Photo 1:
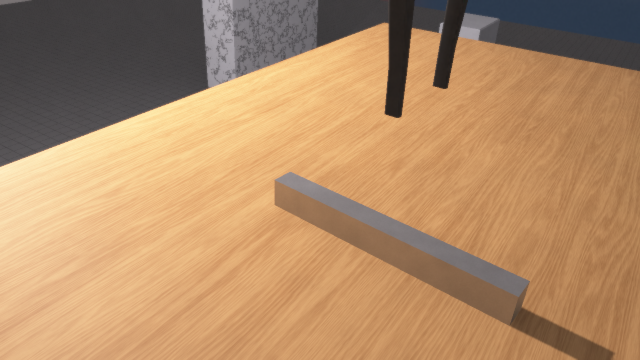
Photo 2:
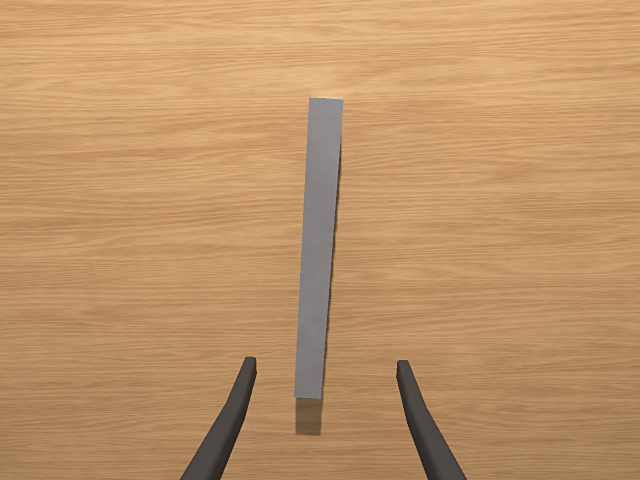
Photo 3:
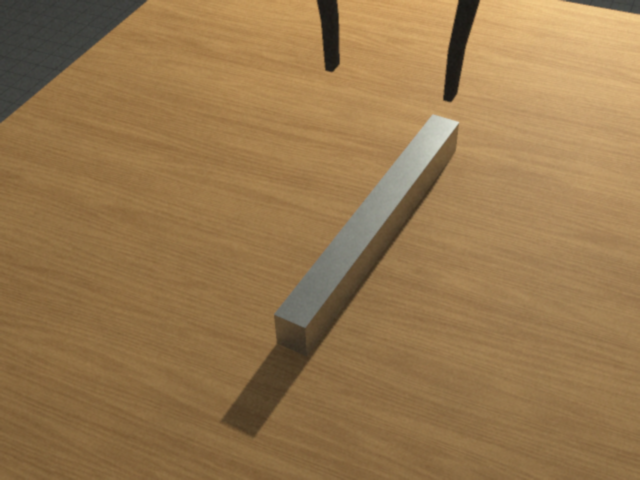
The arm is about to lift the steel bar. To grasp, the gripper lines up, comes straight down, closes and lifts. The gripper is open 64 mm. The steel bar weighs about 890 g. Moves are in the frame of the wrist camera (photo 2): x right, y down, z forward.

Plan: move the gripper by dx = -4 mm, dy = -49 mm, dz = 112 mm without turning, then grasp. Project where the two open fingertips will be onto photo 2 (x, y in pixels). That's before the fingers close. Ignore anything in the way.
(274, 252) and (363, 253)

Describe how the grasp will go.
It's held firmly, and lifts cleanly.

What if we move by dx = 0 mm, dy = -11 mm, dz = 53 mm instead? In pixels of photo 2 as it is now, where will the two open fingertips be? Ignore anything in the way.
(270, 320) and (380, 322)

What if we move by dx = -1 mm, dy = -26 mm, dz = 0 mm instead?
(253, 309) and (393, 311)

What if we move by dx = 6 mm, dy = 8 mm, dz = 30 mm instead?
(276, 364) and (398, 366)

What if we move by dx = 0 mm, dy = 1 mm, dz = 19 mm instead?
(262, 357) and (389, 359)
